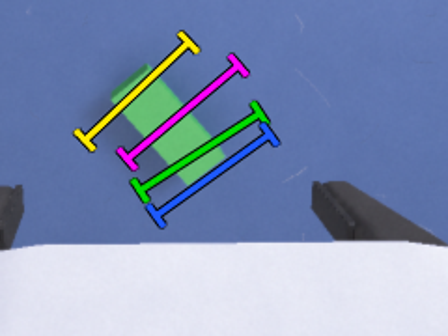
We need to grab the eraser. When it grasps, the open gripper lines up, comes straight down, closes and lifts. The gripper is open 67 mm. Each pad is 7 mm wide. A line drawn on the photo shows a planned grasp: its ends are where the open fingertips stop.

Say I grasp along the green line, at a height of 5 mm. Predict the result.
It's held firmly, and lifts cleanly.
